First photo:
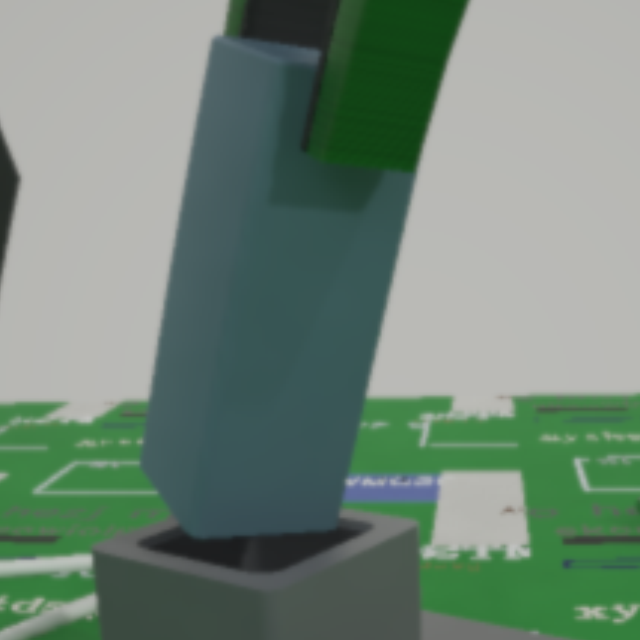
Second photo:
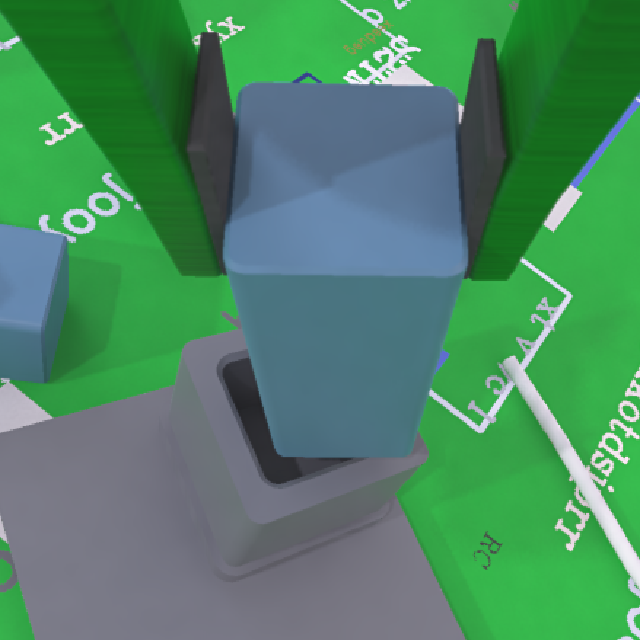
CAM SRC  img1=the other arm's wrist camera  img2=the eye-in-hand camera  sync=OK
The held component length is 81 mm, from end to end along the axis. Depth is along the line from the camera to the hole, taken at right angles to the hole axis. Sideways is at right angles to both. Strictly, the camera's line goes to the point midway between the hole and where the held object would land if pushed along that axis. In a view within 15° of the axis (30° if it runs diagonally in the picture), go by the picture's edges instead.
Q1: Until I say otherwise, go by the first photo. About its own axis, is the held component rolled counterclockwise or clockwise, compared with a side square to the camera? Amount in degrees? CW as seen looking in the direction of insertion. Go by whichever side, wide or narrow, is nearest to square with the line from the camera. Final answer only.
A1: Counterclockwise, 28°

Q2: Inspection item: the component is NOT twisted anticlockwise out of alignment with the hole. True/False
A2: True

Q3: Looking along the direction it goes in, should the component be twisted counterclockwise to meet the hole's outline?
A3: Yes.

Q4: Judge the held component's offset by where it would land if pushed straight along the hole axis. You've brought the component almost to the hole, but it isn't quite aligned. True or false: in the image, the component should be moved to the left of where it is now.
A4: False

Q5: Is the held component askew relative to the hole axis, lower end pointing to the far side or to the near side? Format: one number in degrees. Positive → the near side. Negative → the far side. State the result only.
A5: -12

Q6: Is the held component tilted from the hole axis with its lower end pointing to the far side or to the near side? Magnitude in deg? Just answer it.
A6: Far side, 12°

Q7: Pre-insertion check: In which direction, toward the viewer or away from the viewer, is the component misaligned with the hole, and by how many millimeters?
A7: Away from the viewer, 6 mm

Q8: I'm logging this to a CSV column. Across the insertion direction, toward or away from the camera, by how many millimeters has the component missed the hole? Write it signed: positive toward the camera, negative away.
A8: -6
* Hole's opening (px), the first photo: (256, 535)
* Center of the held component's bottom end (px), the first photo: (235, 498)
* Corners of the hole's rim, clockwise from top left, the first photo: (137, 543), (247, 504), (373, 525), (266, 573)
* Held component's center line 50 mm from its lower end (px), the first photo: (285, 235)
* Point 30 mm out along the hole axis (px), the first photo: (246, 369)
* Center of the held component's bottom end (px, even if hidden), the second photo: (344, 392)
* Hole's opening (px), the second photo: (307, 402)
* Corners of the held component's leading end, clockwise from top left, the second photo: (283, 334), (406, 335), (409, 455), (277, 454)
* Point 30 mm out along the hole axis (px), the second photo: (344, 334)
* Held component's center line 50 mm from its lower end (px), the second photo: (345, 285)
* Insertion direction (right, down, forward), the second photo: [-0.30, 0.51, 0.81]
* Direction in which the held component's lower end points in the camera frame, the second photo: [-0.03, 0.42, 0.91]
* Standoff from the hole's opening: 5 mm
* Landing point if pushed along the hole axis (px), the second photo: (337, 403)
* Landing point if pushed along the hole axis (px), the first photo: (237, 526)

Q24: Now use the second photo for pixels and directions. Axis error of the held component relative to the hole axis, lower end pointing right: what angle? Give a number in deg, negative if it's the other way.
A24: 11

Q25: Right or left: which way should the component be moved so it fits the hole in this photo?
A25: left

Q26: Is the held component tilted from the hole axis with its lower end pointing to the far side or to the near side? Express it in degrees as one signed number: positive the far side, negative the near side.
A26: 13

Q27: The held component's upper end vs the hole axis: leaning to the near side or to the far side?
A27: Near side
